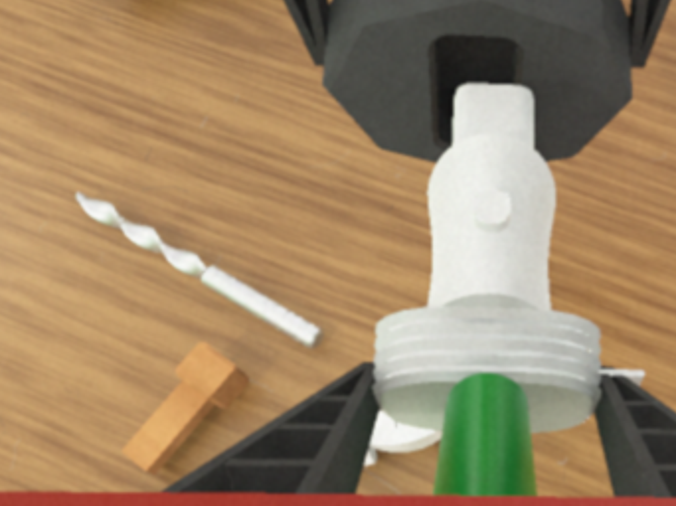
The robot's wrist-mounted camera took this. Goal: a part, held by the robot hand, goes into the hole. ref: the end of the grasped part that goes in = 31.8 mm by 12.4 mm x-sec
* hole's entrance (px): x=475, y=100
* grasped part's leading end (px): x=493, y=133
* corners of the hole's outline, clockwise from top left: x=433, y=37, x=518, y=41, x=509, y=152, x=438, y=149
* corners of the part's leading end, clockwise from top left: x=456, y=83, x=532, y=86, x=524, y=175, x=460, y=173
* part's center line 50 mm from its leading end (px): x=486, y=420
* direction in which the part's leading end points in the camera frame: [0.00, -0.95, 0.31]
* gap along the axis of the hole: 6.5 mm
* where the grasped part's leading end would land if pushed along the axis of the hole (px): x=494, y=101
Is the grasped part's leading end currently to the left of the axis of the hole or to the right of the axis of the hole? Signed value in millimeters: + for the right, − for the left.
3.3
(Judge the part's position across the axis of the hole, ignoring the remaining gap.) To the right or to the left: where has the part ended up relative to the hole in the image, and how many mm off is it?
To the right, 3.3 mm
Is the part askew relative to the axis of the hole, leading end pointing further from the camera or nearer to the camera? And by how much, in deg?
nearer, 3 degrees
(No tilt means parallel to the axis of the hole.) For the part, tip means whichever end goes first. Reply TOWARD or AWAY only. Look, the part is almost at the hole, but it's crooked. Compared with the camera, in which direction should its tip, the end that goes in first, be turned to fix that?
AWAY
